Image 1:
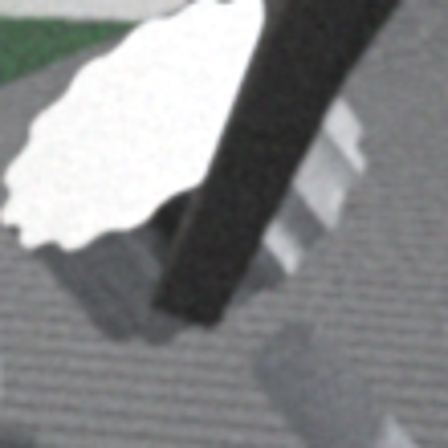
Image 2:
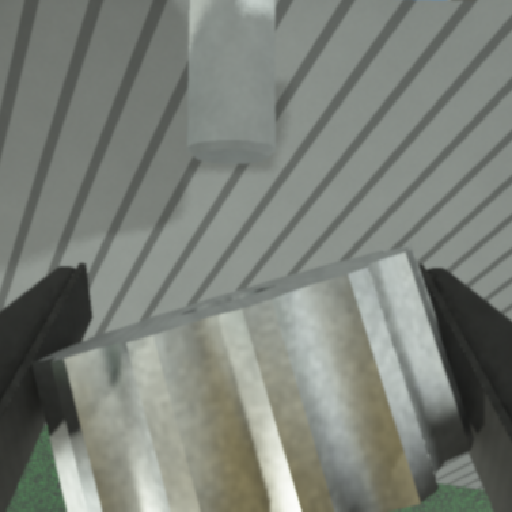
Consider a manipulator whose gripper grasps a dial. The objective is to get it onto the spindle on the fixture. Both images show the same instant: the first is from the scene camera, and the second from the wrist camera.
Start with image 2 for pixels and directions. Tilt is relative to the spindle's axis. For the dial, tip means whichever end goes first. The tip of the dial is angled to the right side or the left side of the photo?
It is angled to the left side.

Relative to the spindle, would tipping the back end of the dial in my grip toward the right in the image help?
No

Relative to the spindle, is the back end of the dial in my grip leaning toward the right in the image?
Yes

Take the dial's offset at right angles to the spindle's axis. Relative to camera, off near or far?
Near

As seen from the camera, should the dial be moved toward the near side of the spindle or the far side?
far
